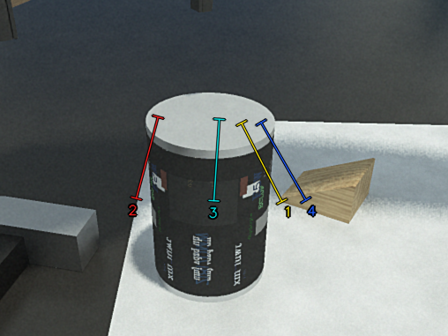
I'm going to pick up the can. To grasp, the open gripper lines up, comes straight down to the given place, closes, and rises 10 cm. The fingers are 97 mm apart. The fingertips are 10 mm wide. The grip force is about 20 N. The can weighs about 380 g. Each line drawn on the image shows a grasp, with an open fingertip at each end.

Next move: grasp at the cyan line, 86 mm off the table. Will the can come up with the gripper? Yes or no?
Yes
